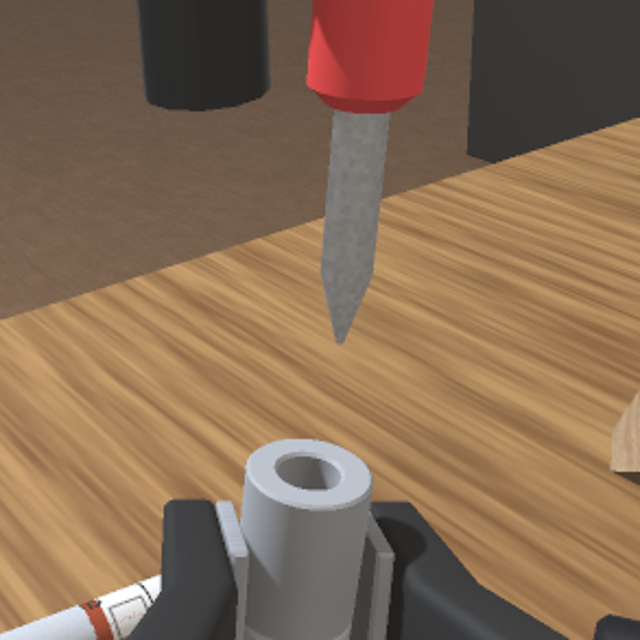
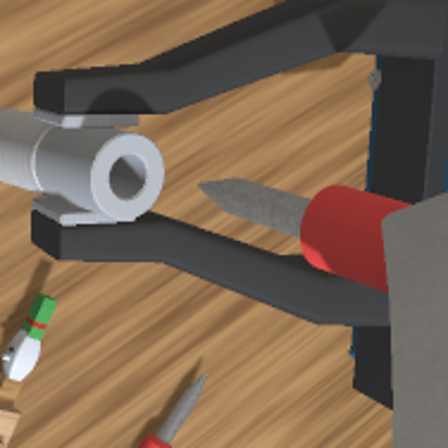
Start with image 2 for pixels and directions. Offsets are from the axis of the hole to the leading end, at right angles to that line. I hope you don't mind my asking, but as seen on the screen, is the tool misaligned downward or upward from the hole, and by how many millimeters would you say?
Upward, 1.5 mm

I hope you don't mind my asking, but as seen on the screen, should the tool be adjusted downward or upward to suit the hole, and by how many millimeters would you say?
Downward, 1.5 mm

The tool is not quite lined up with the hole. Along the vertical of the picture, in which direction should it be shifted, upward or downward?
Downward

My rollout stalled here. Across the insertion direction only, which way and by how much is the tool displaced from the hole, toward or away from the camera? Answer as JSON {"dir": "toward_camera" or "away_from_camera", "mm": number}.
{"dir": "away_from_camera", "mm": 1.0}

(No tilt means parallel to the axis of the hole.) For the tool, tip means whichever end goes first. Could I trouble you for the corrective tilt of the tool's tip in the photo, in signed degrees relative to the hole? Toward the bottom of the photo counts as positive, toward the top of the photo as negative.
+2°

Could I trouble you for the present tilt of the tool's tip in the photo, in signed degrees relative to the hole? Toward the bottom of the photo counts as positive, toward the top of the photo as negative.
-2°
